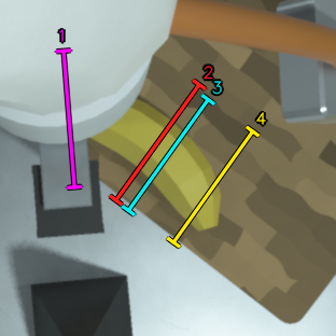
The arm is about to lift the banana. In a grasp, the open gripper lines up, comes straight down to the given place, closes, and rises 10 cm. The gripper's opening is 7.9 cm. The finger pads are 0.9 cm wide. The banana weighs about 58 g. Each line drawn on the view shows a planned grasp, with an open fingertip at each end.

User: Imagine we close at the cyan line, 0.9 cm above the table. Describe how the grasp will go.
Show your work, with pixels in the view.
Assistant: Open fingertips: [128, 210] and [208, 99]
Way in: clear.
The fingers overlap it by 1.9 cm from their tips.
Width at the pads: 3.3 cm
Once gripped, the pads press on it about 10° from head-on.
Weight: about 58 g
Center of mass: [148, 147], 1.3 cm horizontally from the middle of where it's gripped
The pads can hold that.
Answer: It's held firmly, and lifts cleanly.
